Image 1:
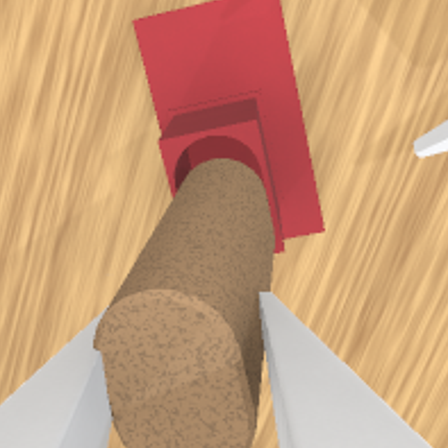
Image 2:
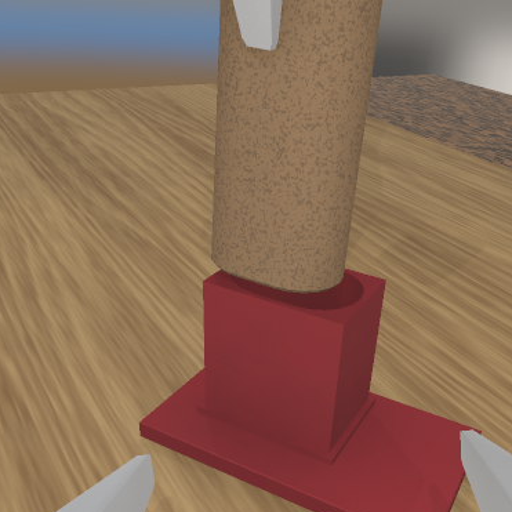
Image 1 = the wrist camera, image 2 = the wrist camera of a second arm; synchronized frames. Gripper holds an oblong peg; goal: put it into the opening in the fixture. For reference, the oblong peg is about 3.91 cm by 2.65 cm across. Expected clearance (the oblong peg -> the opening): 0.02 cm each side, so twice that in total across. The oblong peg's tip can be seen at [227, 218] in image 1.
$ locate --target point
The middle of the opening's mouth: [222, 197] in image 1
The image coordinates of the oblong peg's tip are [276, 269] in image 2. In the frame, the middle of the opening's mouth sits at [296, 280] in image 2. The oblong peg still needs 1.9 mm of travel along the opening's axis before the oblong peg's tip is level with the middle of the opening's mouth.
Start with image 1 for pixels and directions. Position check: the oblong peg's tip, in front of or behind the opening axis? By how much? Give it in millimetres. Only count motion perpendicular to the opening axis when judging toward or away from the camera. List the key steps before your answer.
Image 1: tip at [227, 218], opening at [222, 197]
Image 2: tip at [276, 269], opening at [296, 280]
Let g be the gap along the axis, d the offset away from image 1's camera, and s the offset to the right in image 1
s ≈ 2.5 mm
In image 1 it looks 6.2 mm out along the axis: 0.3 g + 0.95 d - 0.02 s = 6.2
In image 2 it looks 2.8 mm out along the axis: 0.89 g + 0.32 d - 0.32 s = 2.8
Solving: g = 1.9 mm, d = 6.0 mm
Final answer: Behind, 6.0 mm

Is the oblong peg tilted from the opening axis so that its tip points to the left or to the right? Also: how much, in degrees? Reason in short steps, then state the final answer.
Tip at [227, 218]
50 mm back along its center line: [204, 291]
If it were straight, that would be at [220, 289]
The difference has a component of 15.2 px to the left
At about 4.3 px/mm, that's 15.2 / 4.3 = 3.5 mm
Its tail end leans asin(3.5 / 50) = 4° that way, so its tip points to the right
Final answer: Right, 4°

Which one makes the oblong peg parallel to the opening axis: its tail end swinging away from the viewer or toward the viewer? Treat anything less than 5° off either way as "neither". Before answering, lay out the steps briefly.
If it were straight, the oblong peg would be seen about 20° from end-on
It's seen about 21° from end-on
Its tail end leans 21 - 20 = 1° away from the viewer, so its tip points toward the viewer
Final answer: neither

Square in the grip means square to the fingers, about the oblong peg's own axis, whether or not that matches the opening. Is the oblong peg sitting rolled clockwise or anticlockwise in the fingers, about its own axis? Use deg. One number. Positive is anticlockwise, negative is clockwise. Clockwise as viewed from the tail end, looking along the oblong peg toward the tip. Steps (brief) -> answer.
Across its tip, its midline runs from [190, 224] to [266, 211]
Square in the fingers, that would run from [189, 219] to [267, 216]
So it's rolled about 8° anticlockwise
Final answer: 8
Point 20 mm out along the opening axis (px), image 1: [219, 218]
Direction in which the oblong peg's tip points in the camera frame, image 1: [0.16, -0.29, 0.94]
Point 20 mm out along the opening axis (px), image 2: [301, 213]
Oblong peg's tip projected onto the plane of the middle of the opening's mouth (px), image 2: [276, 275]
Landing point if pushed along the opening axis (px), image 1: [228, 216]

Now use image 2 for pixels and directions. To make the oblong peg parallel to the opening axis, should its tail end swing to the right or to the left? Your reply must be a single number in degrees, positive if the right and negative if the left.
-2

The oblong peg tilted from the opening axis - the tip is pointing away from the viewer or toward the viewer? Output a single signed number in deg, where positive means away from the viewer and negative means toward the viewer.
-4

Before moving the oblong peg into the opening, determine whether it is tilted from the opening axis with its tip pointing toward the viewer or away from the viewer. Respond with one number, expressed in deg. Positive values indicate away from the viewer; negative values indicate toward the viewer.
-4
